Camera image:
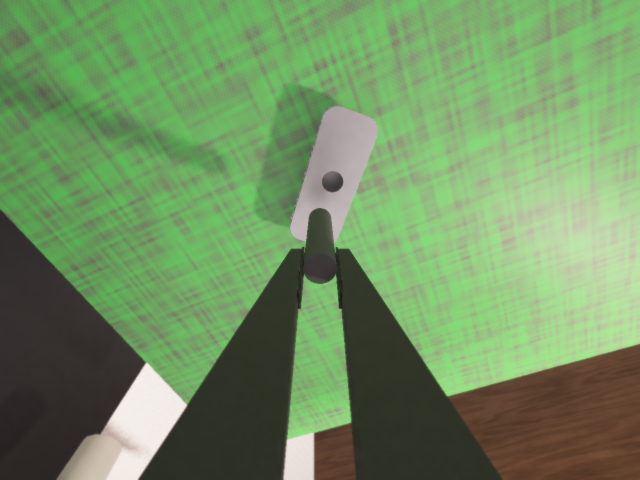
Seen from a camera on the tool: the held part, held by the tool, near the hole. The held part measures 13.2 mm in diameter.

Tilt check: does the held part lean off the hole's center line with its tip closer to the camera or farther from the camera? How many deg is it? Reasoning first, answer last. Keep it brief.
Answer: If it were straight, the held part would be seen about 22° from end-on
It's seen about 19° from end-on
Its tail end leans 22 - 19 = 3° closer to the camera, so its tip points farther from the camera
Final answer: 3 degrees farther

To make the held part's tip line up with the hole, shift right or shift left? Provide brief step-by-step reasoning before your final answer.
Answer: Tip at (319, 219), hole at (332, 181)
Gap along the axis ≈ 23.7 mm
Pushed straight in, it lands at (319, 205)
Its miss has a component of 15.1 px left
Scale that way ≈ 1.56 px/mm
Offset = 15.1 / 1.56 = 9.7 mm
Final answer: right

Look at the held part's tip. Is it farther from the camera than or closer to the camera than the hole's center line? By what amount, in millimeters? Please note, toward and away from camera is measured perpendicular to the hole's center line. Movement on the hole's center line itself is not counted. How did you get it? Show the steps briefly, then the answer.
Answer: Tip at (319, 219), hole at (332, 181)
Gap along the axis ≈ 23.7 mm
Pushed straight in, it lands at (319, 205)
Its miss has a component of 22.2 px farther from the camera
Scale that way ≈ 1.51 px/mm
Offset = 22.2 / 1.51 = 14.7 mm
Final answer: 14.7 mm farther
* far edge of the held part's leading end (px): (321, 229)
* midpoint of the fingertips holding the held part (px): (320, 254)
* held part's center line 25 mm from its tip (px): (319, 234)
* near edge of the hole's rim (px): (331, 171)
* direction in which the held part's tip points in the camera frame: [0.00, -0.39, 0.92]
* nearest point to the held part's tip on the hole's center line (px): (334, 192)
